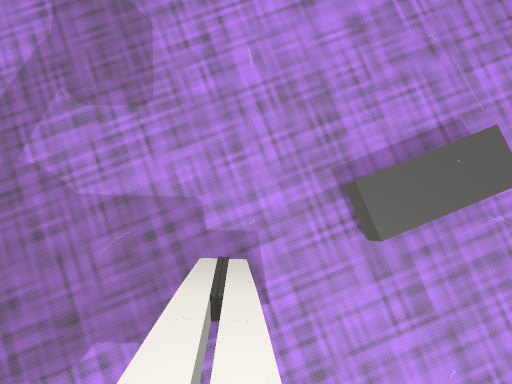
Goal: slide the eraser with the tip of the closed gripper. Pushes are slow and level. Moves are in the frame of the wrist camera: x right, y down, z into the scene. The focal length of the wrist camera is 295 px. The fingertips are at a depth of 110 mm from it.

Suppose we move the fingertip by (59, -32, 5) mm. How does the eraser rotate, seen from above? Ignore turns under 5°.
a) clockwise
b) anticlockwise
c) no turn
a

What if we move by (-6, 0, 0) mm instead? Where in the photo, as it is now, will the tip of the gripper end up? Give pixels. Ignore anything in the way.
(208, 268)

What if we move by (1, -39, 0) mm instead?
(225, 164)
